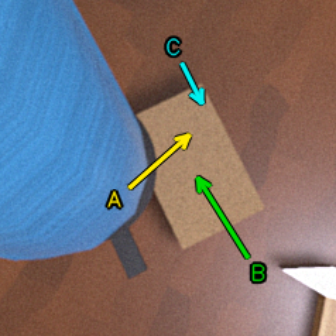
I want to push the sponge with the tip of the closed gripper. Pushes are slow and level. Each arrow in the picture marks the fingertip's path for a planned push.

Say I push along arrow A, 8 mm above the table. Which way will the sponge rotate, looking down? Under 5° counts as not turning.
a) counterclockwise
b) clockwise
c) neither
b
